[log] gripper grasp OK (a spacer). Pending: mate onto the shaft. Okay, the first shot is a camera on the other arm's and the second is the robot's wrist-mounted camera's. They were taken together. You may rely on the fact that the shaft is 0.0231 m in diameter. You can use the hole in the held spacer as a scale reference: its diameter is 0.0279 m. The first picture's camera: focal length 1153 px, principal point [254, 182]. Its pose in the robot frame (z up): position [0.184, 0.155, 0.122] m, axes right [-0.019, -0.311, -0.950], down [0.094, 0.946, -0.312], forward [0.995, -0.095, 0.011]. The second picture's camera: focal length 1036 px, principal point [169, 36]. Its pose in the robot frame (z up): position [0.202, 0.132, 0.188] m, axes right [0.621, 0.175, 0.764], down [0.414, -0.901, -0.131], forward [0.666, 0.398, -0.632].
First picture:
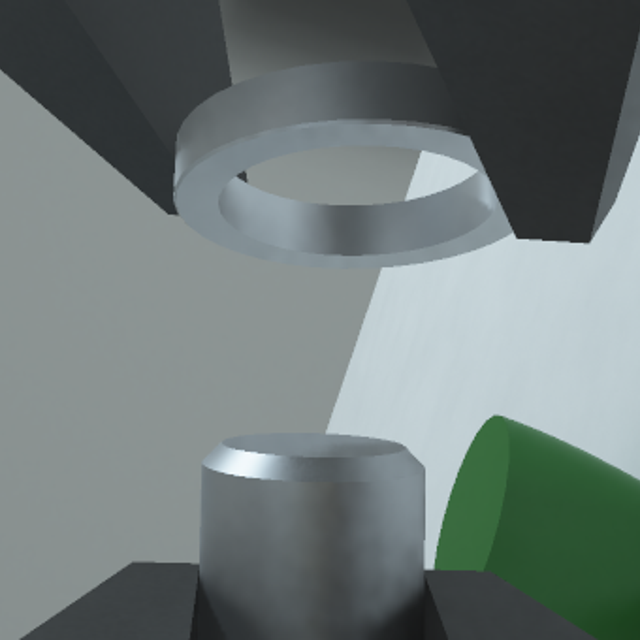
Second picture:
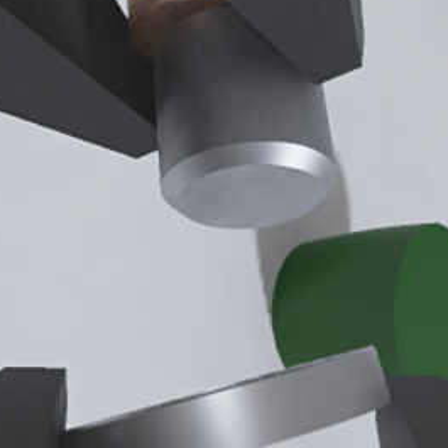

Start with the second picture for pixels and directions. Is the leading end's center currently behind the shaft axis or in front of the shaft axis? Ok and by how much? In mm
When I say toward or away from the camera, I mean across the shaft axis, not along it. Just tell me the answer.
in front, 3 mm
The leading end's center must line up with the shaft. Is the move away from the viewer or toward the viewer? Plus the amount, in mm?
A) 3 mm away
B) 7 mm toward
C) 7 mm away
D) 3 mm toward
A
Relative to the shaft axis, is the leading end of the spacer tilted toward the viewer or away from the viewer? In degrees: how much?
toward, 16°
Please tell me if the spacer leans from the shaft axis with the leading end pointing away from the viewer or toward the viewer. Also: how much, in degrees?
toward, 16°
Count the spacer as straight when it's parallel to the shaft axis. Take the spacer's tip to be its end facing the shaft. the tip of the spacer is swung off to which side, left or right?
left
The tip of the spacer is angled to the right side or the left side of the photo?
It is angled to the left side.
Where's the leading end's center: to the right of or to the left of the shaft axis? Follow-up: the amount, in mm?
left, 6 mm
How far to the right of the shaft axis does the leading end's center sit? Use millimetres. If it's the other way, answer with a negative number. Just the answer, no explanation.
-6
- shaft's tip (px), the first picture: [313, 444]
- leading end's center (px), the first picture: [356, 206]
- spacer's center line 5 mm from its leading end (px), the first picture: [355, 161]
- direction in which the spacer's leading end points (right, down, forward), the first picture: [-0.02, 0.91, -0.41]
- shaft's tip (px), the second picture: [250, 198]
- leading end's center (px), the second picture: [216, 388]
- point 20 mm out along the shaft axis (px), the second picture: [267, 353]
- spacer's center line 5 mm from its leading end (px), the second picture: [228, 433]
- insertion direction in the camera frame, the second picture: [-0.06, -0.82, 0.56]
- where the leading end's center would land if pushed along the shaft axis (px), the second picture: [201, 193]
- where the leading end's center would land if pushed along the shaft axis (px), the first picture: [353, 452]
